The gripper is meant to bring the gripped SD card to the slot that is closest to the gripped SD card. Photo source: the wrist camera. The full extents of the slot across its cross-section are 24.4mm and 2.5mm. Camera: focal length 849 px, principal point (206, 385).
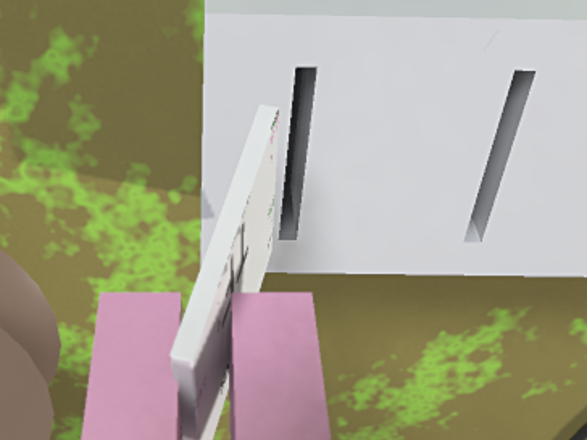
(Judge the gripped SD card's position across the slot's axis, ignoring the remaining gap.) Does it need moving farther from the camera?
Yes.
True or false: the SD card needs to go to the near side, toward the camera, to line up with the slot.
False
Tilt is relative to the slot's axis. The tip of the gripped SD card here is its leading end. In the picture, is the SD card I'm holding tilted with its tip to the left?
No
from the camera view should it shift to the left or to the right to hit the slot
to the right
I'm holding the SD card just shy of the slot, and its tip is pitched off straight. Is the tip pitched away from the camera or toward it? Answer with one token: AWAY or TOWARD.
TOWARD
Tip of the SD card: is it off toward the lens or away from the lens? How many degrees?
Toward the lens, 12°
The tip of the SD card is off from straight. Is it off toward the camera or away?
toward
